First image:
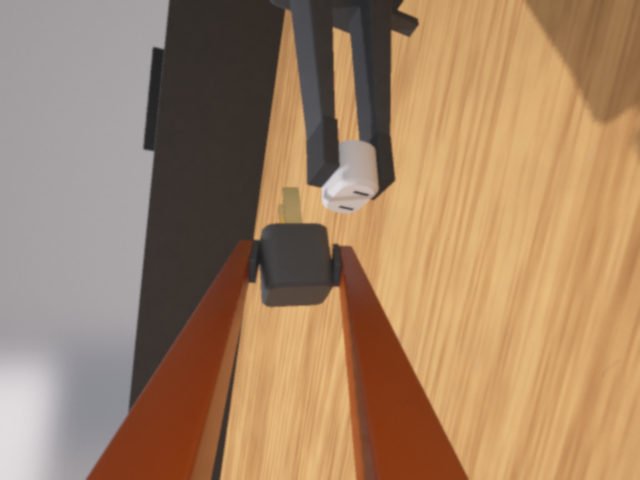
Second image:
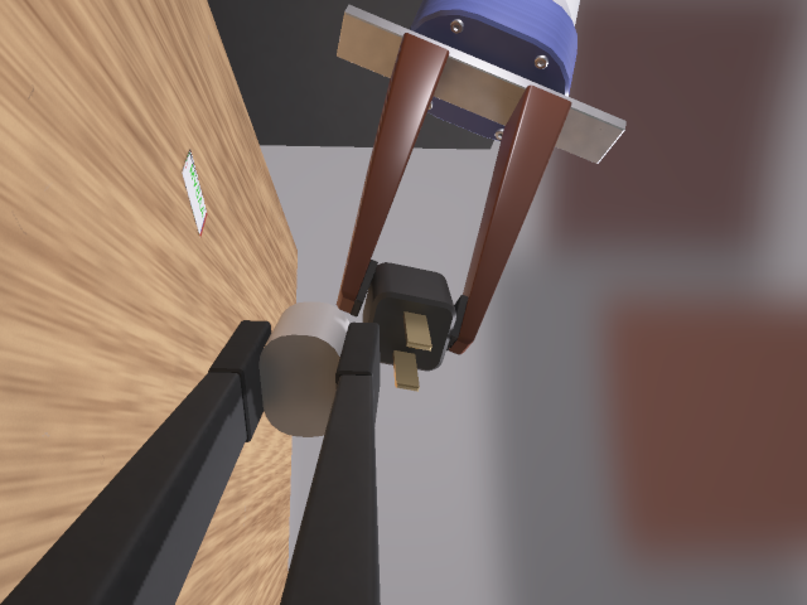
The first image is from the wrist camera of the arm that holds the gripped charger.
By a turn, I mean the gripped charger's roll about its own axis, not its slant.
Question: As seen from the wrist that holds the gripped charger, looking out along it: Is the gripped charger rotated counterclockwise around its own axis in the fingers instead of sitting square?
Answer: no
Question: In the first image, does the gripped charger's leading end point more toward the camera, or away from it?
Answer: away
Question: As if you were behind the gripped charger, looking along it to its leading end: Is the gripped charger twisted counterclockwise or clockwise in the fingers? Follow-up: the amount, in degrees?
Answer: clockwise, 7°
